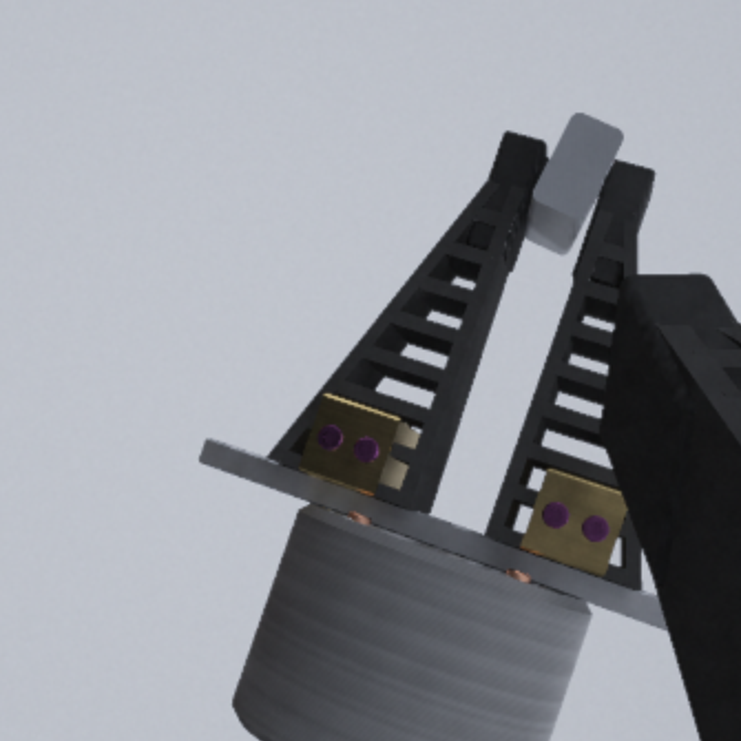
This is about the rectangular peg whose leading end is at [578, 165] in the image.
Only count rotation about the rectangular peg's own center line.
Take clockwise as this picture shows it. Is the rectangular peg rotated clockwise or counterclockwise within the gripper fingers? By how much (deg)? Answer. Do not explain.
8° clockwise
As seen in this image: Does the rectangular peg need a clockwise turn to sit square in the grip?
No
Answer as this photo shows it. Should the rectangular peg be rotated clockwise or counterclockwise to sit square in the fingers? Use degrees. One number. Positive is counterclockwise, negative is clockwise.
8
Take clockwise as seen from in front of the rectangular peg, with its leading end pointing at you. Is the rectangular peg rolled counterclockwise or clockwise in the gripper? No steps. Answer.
Clockwise
